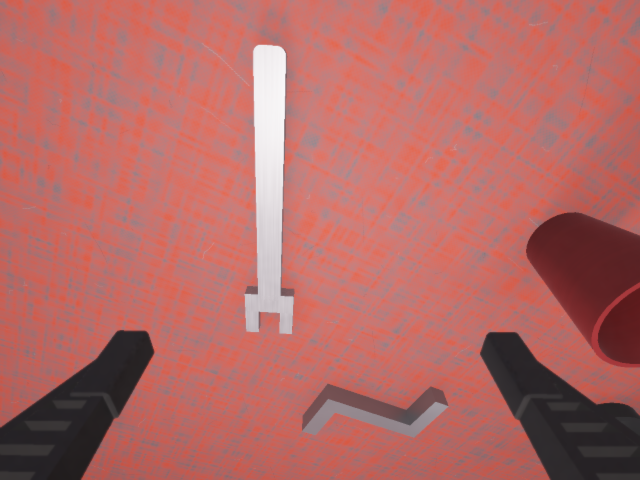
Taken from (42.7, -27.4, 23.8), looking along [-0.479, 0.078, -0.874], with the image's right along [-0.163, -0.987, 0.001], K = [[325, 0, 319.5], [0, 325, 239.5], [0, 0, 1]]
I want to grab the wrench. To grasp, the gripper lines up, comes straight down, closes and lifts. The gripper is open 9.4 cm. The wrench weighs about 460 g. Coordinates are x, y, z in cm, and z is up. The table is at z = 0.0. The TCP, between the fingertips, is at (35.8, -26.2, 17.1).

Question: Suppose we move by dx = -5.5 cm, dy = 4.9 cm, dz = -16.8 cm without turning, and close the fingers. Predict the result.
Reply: It's held firmly, and lifts cleanly.
